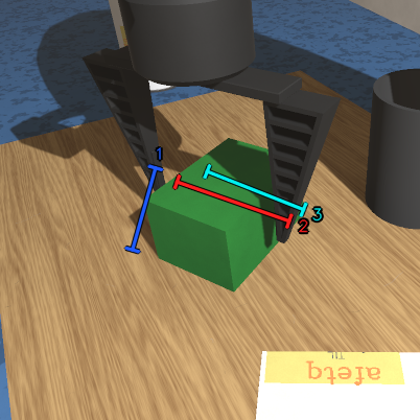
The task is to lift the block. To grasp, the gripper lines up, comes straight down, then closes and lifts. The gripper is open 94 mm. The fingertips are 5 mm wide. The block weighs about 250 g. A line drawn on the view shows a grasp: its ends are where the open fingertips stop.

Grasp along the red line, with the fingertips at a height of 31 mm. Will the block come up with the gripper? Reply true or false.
true
